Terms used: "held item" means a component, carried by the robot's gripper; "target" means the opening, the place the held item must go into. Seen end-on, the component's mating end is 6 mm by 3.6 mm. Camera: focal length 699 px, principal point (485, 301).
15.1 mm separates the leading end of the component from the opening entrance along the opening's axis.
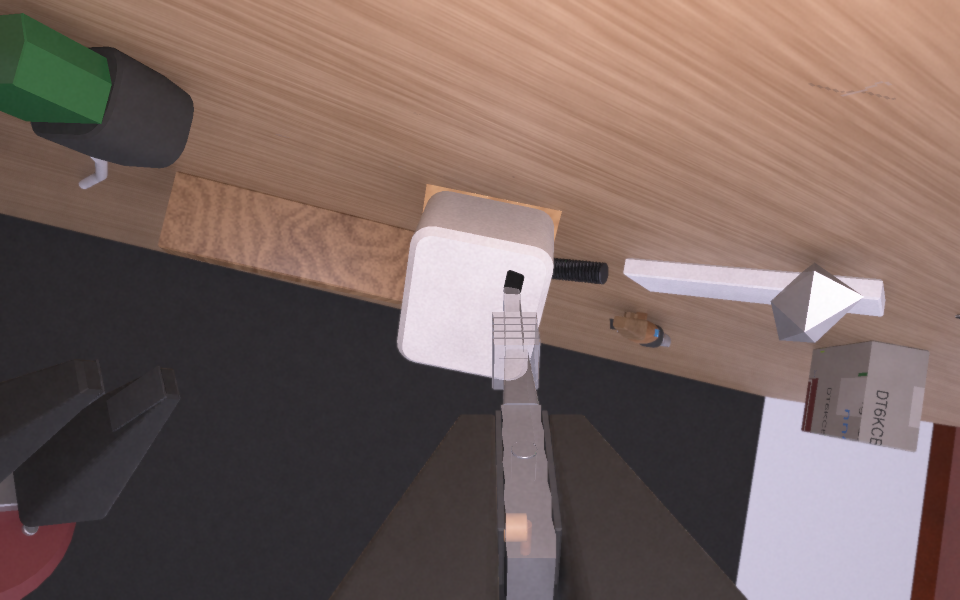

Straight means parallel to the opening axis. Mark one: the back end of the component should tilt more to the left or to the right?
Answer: left

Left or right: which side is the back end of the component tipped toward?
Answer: Right

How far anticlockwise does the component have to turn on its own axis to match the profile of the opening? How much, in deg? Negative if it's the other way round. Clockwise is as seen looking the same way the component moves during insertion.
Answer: -10.2

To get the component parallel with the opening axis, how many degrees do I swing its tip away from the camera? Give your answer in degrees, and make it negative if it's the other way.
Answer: -1.7

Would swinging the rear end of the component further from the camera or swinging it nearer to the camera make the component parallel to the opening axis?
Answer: further

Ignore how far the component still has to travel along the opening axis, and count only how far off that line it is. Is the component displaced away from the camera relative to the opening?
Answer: No

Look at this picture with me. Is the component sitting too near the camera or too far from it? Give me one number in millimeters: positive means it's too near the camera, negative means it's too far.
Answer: +4.5 mm

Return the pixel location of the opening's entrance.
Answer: (513, 283)

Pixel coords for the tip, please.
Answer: (511, 298)

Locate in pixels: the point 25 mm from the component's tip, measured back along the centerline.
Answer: (515, 361)

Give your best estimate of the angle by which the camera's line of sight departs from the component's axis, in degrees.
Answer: 28.8°

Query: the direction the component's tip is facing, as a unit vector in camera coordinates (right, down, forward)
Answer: [0.00, -0.49, 0.87]

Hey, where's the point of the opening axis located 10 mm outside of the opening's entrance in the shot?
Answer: (511, 303)

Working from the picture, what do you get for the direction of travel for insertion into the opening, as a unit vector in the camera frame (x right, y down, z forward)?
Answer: [0.09, -0.50, 0.86]

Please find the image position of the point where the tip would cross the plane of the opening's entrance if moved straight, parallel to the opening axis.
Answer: (515, 266)

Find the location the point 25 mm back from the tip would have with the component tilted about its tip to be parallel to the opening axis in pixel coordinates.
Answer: (503, 363)
